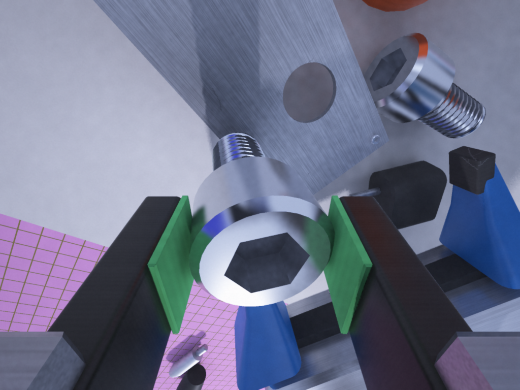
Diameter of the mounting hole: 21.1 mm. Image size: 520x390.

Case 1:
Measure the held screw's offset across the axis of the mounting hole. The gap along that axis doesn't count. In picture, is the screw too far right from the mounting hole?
No
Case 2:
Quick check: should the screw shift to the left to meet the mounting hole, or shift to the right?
It should shift to the right.
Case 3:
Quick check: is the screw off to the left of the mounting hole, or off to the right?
It's off to the left.
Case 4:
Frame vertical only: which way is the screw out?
Toward the bottom
